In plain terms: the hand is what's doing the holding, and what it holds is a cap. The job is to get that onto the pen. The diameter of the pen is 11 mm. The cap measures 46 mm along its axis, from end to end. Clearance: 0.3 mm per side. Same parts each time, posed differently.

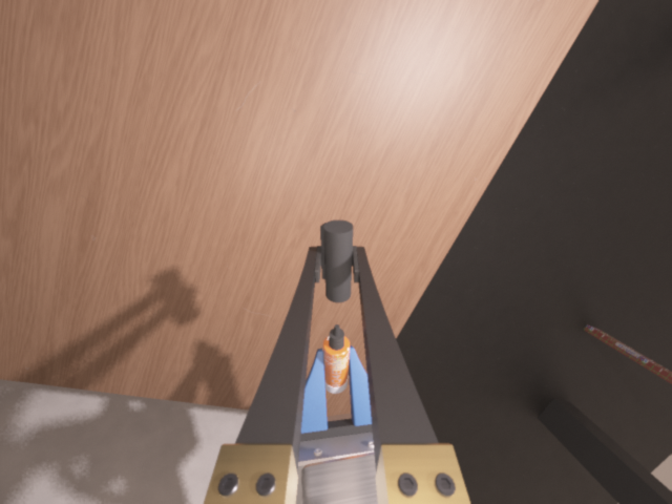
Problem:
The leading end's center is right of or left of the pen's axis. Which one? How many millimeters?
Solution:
0 mm
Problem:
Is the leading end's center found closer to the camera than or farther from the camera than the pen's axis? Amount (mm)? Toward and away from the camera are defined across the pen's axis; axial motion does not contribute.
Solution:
2 mm farther
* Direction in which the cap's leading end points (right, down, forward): [0.00, 0.84, 0.55]
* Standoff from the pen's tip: 25 mm

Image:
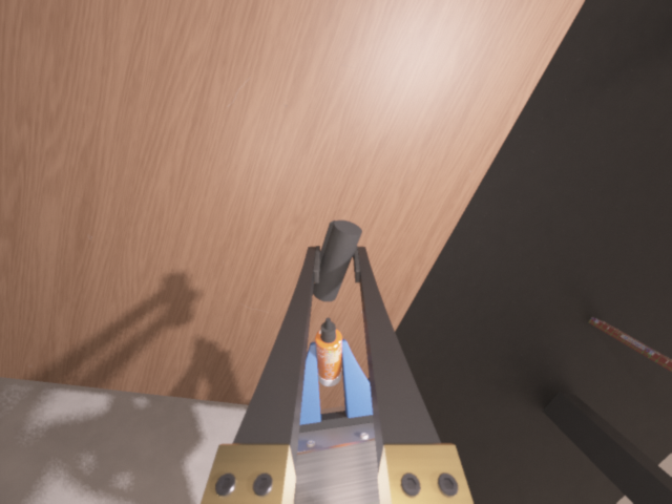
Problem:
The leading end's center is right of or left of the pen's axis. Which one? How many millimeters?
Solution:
2 mm left
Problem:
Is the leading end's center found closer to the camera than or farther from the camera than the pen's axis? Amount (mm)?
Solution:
2 mm closer
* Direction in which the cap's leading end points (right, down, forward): [-0.29, 0.81, 0.51]
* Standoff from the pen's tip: 24 mm
